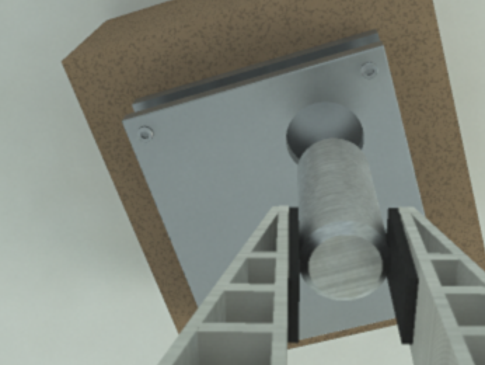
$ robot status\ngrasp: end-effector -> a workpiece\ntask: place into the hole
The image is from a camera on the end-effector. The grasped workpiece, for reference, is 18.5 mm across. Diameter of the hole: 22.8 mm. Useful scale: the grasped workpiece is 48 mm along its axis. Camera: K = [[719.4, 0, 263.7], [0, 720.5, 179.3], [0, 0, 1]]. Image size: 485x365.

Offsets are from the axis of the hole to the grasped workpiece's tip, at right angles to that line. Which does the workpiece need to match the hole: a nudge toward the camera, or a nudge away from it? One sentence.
It needs a nudge away from the camera.

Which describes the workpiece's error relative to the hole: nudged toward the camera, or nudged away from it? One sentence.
It's nudged toward the camera.

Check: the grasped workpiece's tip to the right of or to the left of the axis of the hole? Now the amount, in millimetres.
1.2 mm right

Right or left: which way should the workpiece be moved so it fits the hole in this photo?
left
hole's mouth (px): [324, 139]
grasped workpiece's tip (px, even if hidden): [332, 169]
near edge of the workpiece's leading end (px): [329, 143]
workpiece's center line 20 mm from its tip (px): [337, 203]
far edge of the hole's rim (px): [329, 174]
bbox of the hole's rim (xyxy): [286, 102, 363, 174]
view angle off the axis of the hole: 21 degrees
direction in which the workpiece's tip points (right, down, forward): [0.03, -0.41, 0.91]
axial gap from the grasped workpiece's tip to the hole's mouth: 25.1 mm
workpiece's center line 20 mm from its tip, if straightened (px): [337, 203]
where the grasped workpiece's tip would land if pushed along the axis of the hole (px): [328, 134]
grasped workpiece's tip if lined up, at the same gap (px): [328, 174]
